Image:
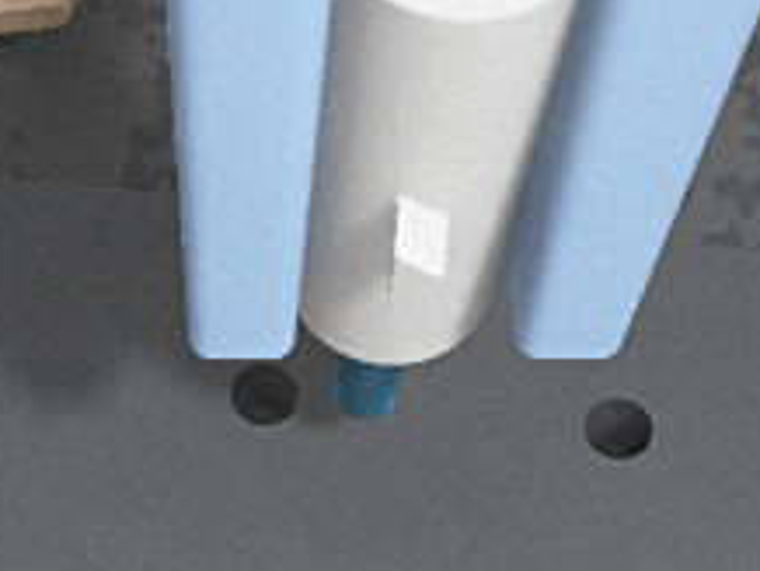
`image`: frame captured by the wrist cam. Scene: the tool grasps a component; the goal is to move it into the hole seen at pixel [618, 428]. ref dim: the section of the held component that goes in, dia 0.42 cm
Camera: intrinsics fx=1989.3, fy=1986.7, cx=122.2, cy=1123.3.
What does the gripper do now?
Move the component 17 mm right and 7 mm farther from the camera. Then guide it straight in.
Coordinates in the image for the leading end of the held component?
[365, 392]
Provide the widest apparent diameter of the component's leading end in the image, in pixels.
63
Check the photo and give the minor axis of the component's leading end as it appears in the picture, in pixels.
56
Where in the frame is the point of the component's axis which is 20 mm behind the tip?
[407, 184]
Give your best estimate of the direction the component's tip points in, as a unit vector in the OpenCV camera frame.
[0.00, 0.22, 0.97]
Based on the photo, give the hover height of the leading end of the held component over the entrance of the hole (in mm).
5
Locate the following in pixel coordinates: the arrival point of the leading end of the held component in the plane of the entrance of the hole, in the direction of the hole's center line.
[355, 439]
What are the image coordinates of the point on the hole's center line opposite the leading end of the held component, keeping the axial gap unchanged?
[639, 381]
